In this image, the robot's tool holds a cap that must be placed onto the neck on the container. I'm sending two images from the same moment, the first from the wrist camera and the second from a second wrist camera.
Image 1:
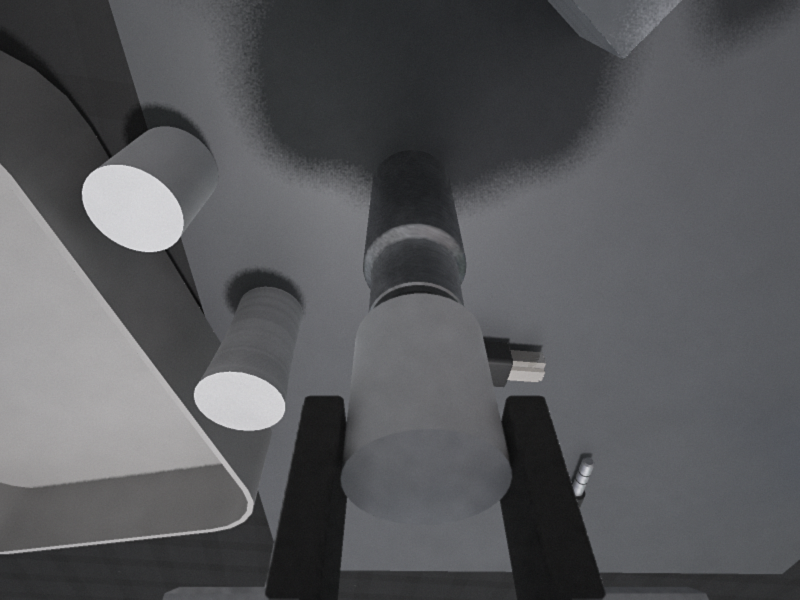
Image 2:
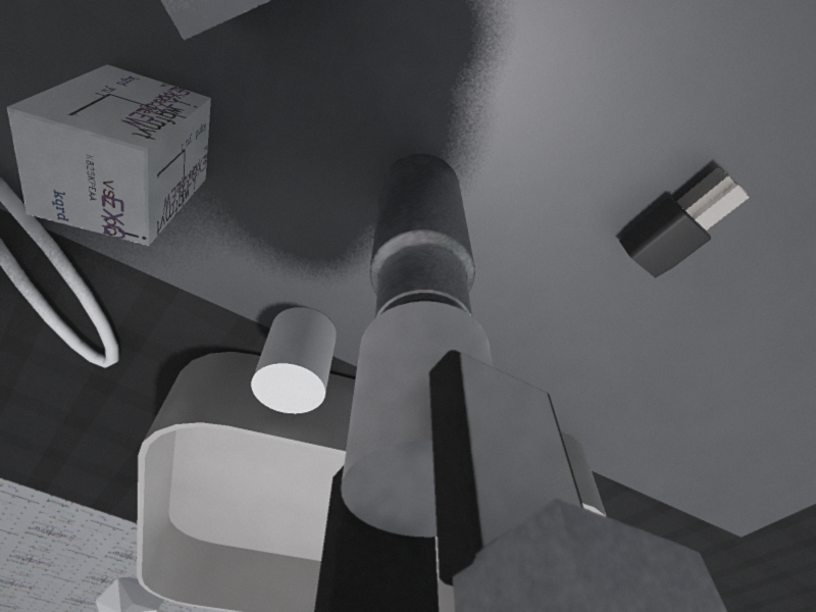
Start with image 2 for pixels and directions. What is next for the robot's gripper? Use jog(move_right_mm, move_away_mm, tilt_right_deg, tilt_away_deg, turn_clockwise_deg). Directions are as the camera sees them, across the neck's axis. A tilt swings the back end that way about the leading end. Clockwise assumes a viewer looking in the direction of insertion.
jog(0.0, 0.2, 0, 0, 0)
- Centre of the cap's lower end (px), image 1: (418, 343)
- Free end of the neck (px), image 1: (417, 322)
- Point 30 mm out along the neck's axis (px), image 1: (422, 438)
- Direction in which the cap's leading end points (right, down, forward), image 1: [0.00, -0.61, 0.79]
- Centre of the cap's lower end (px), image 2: (424, 351)
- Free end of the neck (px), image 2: (423, 331)
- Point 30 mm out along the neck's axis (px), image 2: (426, 449)
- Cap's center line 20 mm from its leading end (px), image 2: (426, 431)
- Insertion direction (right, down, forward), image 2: [0.01, -0.61, 0.79]
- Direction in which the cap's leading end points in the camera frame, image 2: [0.01, -0.61, 0.79]
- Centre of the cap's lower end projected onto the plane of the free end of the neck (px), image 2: (423, 330)
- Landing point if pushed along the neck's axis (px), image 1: (417, 322)
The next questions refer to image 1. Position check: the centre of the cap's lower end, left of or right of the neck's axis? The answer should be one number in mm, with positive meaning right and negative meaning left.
0.2
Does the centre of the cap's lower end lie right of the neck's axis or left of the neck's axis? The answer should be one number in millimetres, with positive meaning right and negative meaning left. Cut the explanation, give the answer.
0.2
